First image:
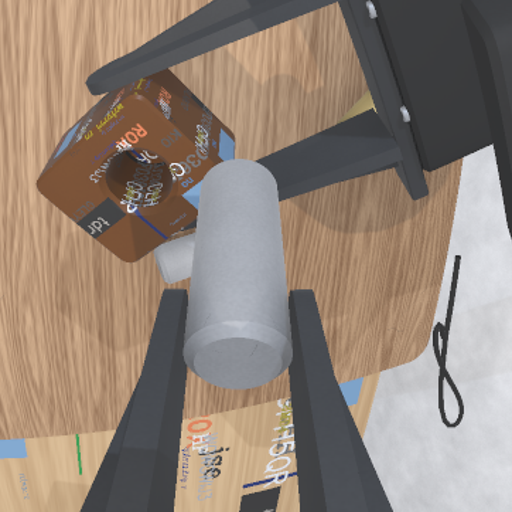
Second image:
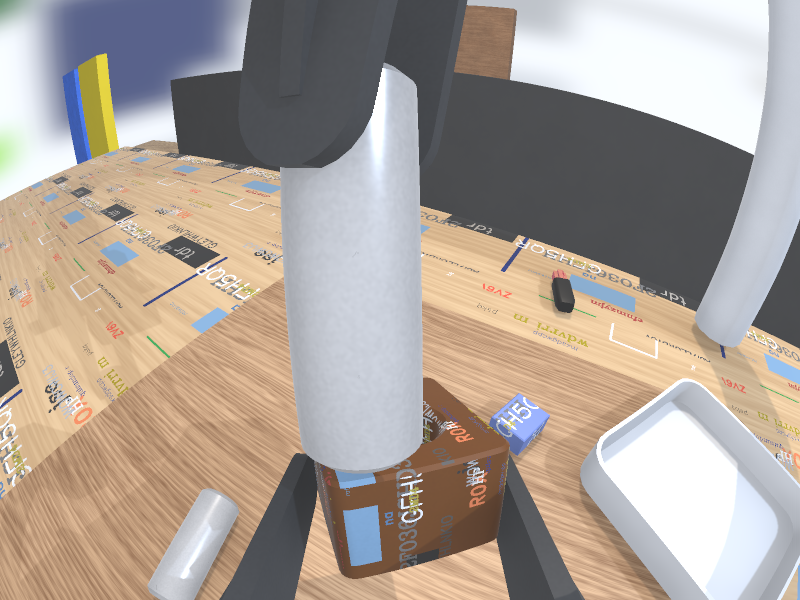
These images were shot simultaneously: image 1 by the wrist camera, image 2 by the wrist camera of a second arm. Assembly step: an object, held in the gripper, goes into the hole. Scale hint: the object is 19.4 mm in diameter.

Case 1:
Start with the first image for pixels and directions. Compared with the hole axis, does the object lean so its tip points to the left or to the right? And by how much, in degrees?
0 deg
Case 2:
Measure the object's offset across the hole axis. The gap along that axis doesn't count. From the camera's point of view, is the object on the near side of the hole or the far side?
The near side.
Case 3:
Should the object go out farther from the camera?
Yes
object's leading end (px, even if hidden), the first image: (239, 187)
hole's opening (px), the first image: (137, 182)
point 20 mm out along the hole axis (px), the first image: (125, 226)
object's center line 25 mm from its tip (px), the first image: (238, 251)
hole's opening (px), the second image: (398, 422)
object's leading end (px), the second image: (362, 446)
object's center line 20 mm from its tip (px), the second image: (355, 326)
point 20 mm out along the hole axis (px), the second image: (396, 343)
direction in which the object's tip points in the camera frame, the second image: [0.02, 0.98, 0.18]
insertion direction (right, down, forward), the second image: [0.02, 0.98, 0.18]
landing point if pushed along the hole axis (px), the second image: (366, 498)
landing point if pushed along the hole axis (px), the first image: (239, 164)
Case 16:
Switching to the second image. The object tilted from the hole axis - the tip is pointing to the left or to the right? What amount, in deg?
0 deg
